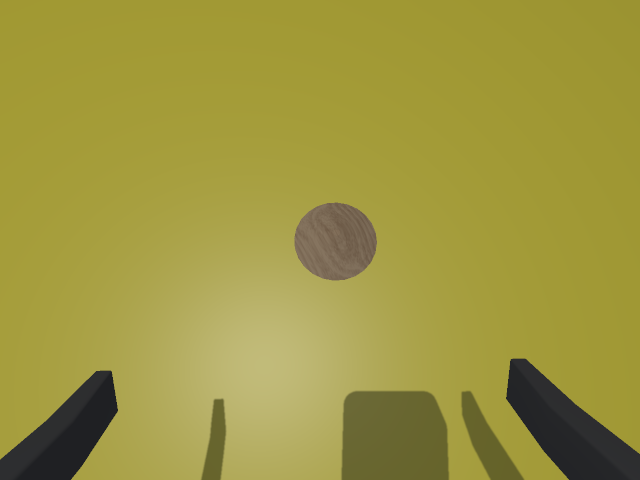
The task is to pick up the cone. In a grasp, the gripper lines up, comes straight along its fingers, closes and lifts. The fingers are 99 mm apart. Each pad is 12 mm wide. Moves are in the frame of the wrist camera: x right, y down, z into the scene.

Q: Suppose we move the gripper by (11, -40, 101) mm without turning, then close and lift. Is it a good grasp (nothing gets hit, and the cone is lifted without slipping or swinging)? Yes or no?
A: No

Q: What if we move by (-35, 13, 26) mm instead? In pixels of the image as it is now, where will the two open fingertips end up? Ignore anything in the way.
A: (41, 403) and (360, 393)

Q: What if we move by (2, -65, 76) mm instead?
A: (202, 175) and (437, 170)

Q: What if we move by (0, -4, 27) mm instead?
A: (155, 347) and (471, 338)

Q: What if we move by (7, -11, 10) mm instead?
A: (157, 339) and (517, 329)
